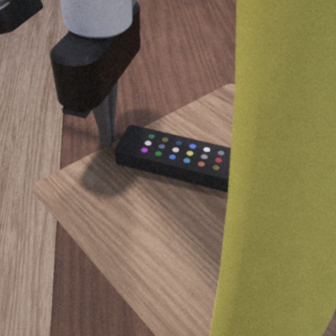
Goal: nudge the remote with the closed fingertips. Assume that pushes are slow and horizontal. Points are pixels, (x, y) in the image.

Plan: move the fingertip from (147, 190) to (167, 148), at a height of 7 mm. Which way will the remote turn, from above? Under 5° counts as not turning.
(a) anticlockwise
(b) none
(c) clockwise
c
